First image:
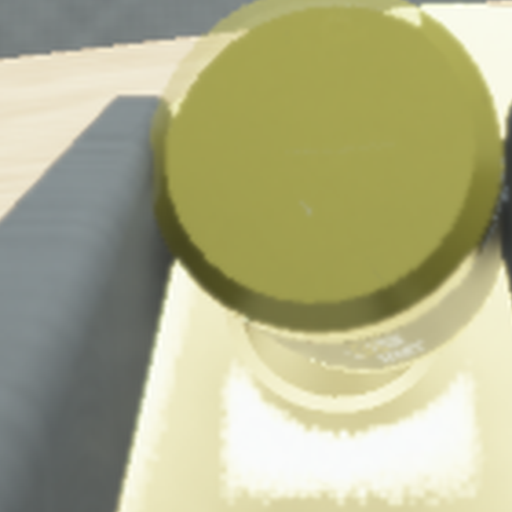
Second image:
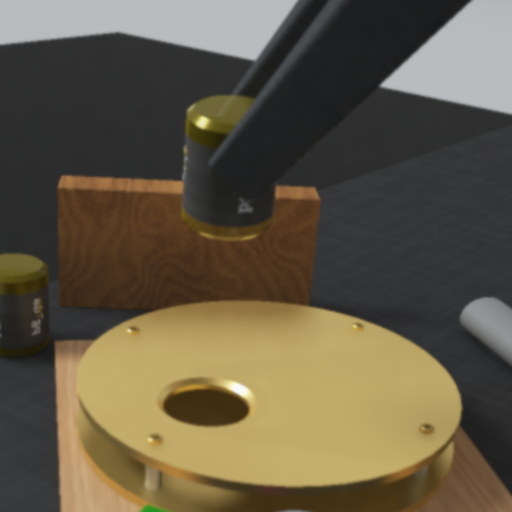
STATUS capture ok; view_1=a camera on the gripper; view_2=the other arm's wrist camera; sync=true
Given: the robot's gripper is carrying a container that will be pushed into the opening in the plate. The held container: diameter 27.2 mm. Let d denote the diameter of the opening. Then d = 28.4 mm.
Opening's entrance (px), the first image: [339, 293]
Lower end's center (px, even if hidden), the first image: [369, 233]
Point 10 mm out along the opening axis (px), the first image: [339, 282]
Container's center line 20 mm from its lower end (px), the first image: [344, 189]
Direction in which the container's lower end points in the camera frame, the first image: [0.11, 0.30, 0.95]
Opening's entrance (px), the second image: [206, 401]
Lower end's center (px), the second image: [226, 222]
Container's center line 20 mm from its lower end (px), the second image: [231, 160]
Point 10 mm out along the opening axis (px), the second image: [208, 373]
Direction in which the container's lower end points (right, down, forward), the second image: [-0.07, 0.83, 0.56]
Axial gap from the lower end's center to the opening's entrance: 59.9 mm
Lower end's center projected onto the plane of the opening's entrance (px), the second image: [215, 396]
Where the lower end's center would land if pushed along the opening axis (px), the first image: [360, 313]
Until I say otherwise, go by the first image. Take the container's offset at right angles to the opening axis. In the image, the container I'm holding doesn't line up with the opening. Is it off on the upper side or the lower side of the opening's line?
lower
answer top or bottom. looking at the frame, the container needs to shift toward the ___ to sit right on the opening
top
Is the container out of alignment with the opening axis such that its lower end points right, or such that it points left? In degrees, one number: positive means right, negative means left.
+7
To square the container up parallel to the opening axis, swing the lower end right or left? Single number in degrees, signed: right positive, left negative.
-7
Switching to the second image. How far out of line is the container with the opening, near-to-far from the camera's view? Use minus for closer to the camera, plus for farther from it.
+3.2 mm
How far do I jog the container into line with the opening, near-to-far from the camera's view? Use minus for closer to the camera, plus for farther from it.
-3.2 mm
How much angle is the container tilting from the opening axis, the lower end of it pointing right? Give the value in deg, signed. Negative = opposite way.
-1
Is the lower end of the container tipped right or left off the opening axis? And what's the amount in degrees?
1° left
